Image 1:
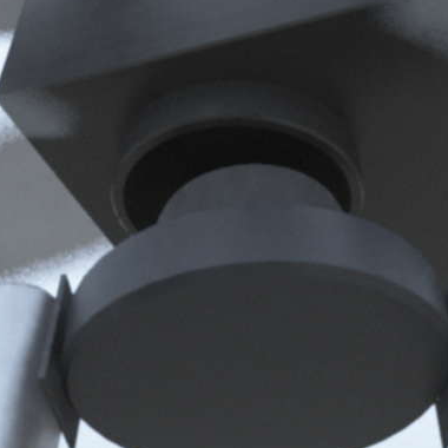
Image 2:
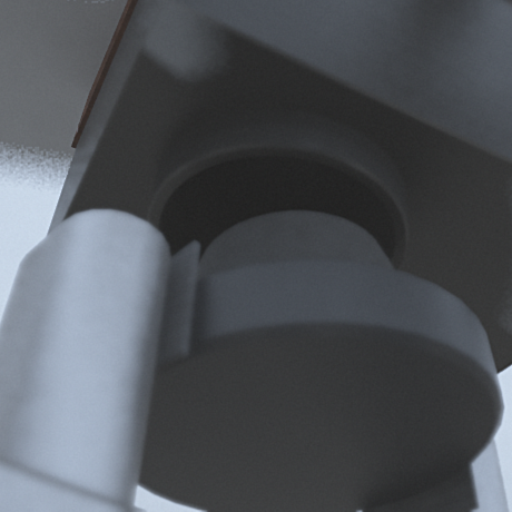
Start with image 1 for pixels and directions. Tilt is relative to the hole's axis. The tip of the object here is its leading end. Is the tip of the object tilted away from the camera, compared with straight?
Yes
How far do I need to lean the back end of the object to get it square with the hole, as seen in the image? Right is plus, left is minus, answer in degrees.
-3.1°
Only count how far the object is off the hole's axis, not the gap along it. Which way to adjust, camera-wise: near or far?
Far.
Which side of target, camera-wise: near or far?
Near.
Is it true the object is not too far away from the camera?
Yes
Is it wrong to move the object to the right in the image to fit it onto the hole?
Yes
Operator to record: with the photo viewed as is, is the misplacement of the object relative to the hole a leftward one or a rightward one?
Rightward
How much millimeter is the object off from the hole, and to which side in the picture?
2.0 mm to the right
